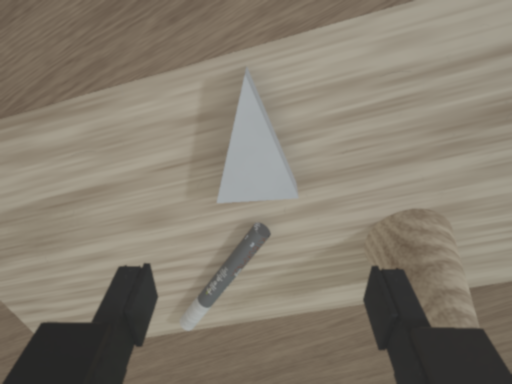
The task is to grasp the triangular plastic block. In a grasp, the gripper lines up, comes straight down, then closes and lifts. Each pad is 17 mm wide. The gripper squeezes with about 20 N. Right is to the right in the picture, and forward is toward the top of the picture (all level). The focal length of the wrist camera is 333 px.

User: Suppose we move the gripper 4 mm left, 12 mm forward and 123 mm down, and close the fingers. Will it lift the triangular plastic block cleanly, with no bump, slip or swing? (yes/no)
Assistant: yes

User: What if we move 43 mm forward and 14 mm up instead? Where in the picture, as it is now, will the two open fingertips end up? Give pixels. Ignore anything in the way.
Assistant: (108, 198) and (416, 200)

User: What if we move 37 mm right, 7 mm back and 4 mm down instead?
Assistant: (261, 285) and (462, 287)

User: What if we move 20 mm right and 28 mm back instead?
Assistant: (218, 331) and (406, 333)

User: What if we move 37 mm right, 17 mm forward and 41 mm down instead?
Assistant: (262, 177) and (437, 178)

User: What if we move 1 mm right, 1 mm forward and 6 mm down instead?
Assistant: (162, 265) and (365, 267)

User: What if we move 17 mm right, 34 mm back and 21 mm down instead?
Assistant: (217, 298) and (379, 300)

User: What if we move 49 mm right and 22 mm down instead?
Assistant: (293, 238) and (477, 240)

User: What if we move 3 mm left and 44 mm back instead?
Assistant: (165, 353) and (340, 356)
